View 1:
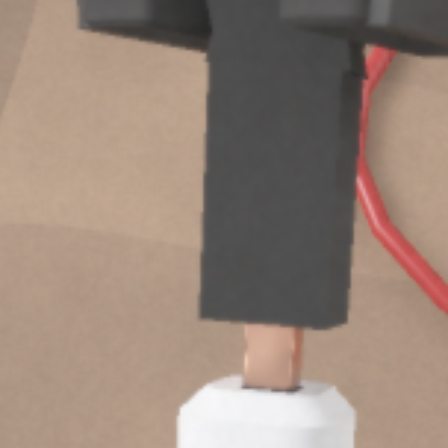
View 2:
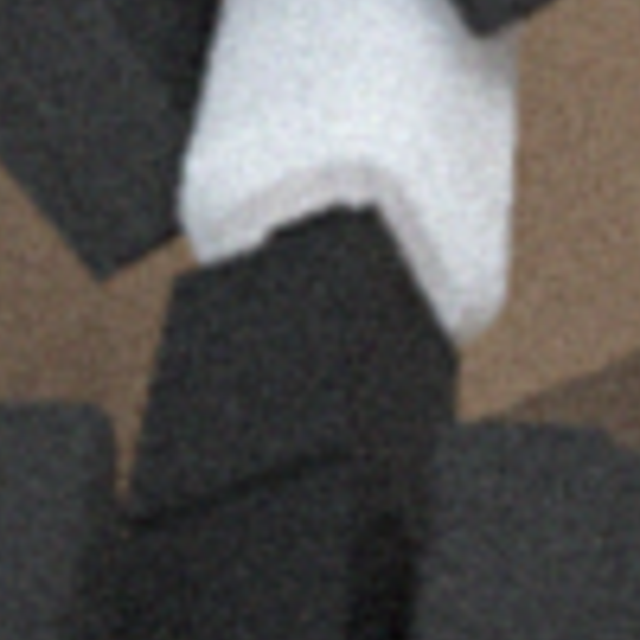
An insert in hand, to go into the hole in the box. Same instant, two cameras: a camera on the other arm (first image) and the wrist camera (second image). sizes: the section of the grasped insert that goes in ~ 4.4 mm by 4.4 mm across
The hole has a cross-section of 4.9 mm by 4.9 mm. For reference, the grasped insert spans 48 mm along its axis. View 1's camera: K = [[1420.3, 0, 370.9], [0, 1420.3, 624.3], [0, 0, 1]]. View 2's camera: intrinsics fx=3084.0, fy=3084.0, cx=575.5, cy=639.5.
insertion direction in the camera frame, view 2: [0.01, -0.62, 0.78]
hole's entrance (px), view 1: (272, 387)
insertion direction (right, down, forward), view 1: [-0.07, 0.96, 0.28]
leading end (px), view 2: (326, 255)
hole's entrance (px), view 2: (326, 254)
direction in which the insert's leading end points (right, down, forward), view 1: [-0.07, 0.96, 0.28]
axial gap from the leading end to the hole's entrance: 0.1 mm
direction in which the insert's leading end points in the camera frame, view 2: [0.01, -0.62, 0.78]
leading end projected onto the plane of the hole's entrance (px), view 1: (272, 387)

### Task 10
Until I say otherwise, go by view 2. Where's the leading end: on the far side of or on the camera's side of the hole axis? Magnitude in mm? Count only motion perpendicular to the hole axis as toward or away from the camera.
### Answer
0.0 mm

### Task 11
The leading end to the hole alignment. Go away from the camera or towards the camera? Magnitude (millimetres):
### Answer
0.0 mm
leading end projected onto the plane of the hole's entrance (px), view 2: (326, 253)
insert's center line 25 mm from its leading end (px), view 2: (284, 546)
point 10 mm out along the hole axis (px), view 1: (278, 273)
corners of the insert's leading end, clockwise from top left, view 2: (269, 236), (345, 207), (383, 274), (307, 302)
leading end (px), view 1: (272, 385)
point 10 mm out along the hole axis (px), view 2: (310, 361)

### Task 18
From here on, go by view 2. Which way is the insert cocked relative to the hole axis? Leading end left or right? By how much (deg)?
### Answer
0 degrees

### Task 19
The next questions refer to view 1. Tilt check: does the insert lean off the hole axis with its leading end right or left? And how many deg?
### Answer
0 degrees
